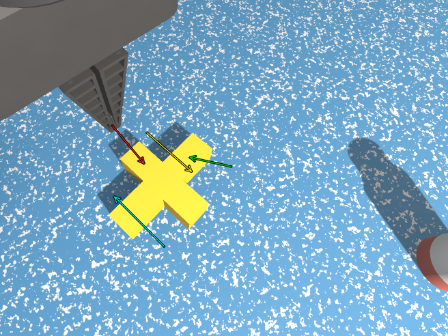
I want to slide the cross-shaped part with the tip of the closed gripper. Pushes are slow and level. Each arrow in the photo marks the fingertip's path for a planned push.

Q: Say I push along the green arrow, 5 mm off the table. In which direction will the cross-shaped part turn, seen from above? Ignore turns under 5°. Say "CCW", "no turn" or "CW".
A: CCW

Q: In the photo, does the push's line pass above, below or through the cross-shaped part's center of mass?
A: Above it

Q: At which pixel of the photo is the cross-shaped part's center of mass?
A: (163, 184)

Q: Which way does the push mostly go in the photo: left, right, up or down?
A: left

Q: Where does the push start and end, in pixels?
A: From (231, 166) to (190, 157)
